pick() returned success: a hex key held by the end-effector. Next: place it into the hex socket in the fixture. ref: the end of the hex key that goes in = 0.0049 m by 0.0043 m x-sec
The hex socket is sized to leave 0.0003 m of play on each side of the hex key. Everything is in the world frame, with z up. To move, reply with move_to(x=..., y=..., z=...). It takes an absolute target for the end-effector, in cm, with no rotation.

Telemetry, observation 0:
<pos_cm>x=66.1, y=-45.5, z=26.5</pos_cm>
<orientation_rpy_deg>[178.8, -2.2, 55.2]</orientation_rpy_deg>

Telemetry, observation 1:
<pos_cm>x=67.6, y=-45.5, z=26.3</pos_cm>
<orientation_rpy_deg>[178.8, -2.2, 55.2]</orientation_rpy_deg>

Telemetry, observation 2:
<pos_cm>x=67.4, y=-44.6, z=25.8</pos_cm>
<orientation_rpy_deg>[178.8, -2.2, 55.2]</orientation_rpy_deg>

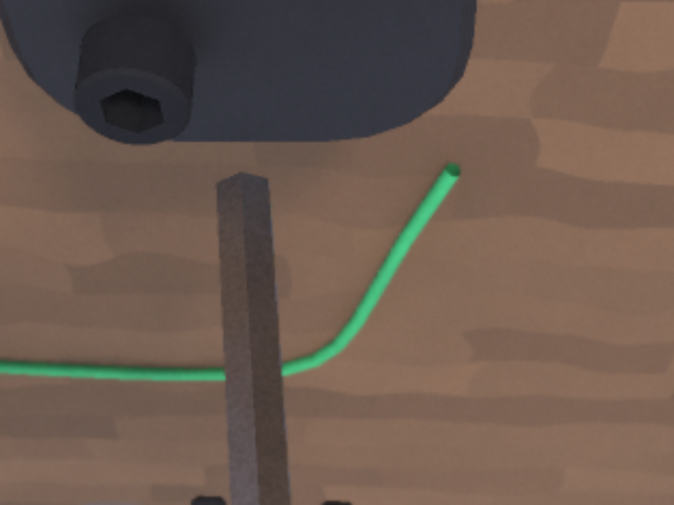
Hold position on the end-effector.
move_to(x=67.4, y=-44.6, z=25.8)
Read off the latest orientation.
[178.8, -2.2, 55.2]
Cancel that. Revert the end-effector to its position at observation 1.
move_to(x=67.6, y=-45.5, z=26.3)
